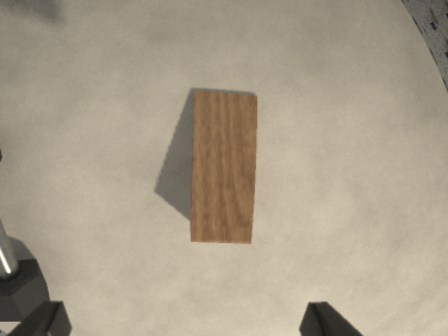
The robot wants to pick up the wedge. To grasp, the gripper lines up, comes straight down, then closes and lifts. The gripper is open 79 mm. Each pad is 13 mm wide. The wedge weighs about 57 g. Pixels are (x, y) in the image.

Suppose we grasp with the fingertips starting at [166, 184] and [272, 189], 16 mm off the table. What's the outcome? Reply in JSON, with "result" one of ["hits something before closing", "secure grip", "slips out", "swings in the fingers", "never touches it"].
{"result": "secure grip"}
